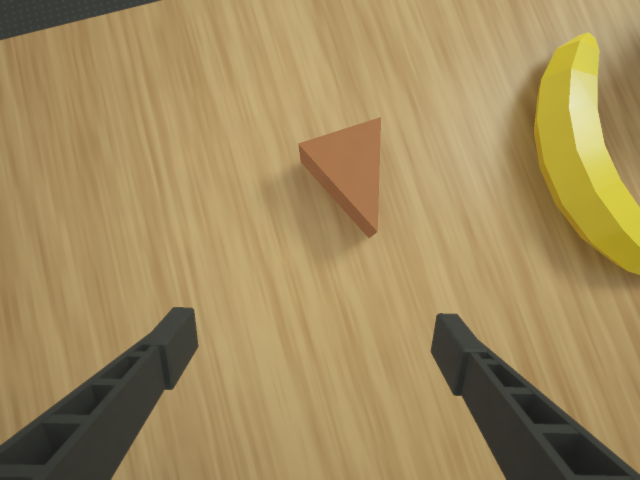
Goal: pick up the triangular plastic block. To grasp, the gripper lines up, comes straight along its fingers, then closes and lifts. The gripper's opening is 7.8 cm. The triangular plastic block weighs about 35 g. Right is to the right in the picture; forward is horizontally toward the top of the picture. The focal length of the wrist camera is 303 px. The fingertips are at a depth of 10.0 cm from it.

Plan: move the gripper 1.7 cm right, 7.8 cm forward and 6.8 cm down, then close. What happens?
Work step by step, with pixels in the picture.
Open fingertips: (278, 171) and (411, 174)
Their height above the table: 1.3 cm
Way in: clear.
The fingers overlap it by 1.8 cm from their tips.
Width at the pads: 3.8 cm
Once gripped, the pads press on it about 20° from head-on.
Weight: about 35 g
Center of mass: (349, 171)
The pads can hold that.
Answer: It's held firmly, and lifts cleanly.
